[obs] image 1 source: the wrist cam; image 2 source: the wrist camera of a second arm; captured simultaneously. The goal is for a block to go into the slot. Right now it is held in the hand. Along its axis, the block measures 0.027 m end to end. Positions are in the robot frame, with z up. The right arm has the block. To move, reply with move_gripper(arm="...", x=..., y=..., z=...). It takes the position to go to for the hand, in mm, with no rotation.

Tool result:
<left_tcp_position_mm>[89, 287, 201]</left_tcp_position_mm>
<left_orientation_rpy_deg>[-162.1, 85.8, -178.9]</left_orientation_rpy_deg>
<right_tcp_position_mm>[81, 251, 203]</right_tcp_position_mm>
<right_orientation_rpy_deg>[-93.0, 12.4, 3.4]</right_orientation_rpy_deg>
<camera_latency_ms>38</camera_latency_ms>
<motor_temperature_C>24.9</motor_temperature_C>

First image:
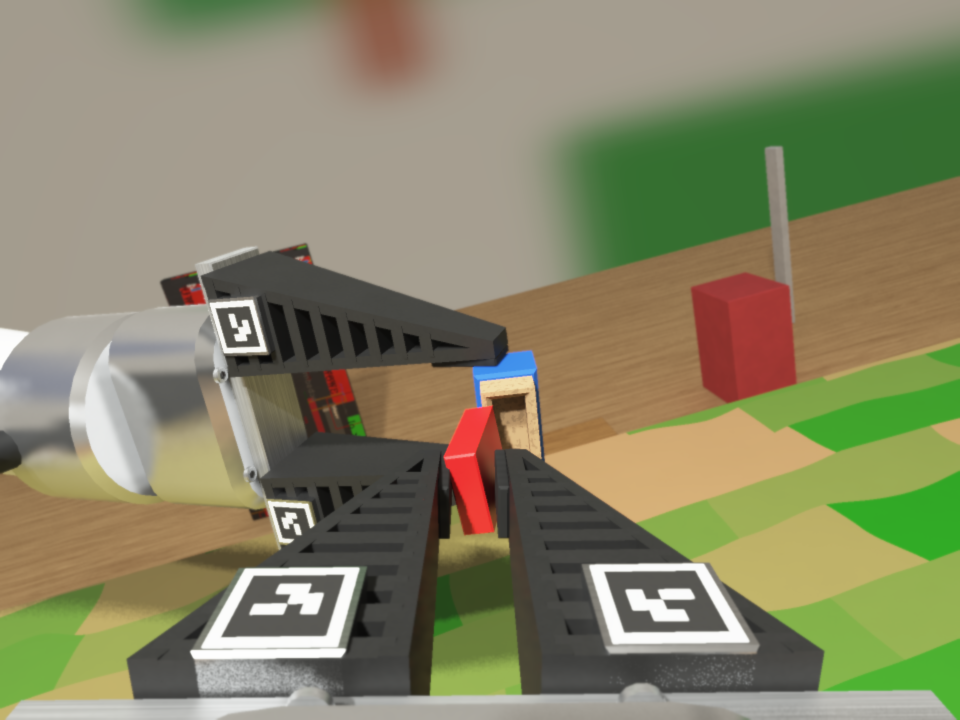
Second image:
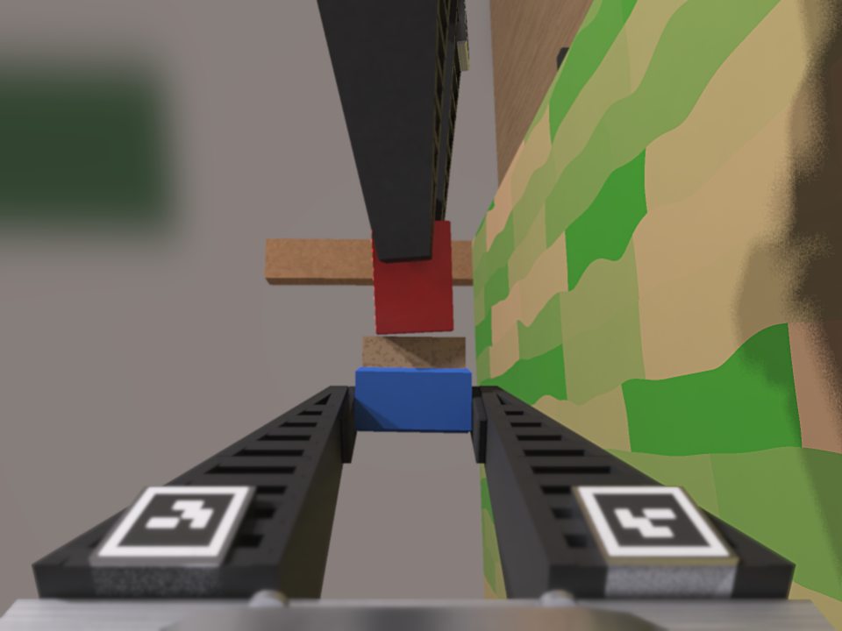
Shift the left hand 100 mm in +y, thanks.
move_gripper(arm="left", x=89, y=387, z=201)
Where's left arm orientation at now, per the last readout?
[-162.1, 85.8, -178.9]
